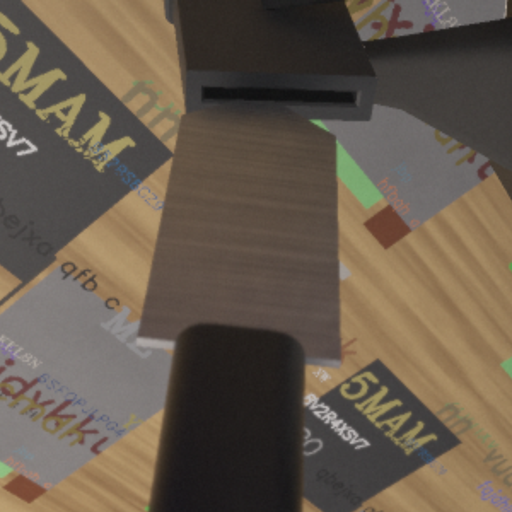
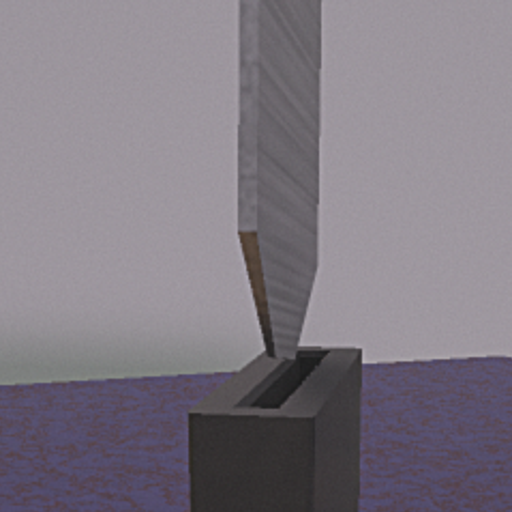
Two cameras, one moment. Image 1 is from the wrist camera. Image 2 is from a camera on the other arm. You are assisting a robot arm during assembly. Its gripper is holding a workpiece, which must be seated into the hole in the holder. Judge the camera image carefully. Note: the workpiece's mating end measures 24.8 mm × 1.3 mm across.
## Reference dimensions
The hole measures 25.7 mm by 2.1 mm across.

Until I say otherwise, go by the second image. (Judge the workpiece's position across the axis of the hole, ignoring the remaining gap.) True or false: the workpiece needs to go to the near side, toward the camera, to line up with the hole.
True
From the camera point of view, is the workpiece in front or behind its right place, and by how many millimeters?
Behind, 3.6 mm
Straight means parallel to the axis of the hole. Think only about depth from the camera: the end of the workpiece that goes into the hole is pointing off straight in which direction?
Toward the camera
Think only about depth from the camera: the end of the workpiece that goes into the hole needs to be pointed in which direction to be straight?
Away from the camera
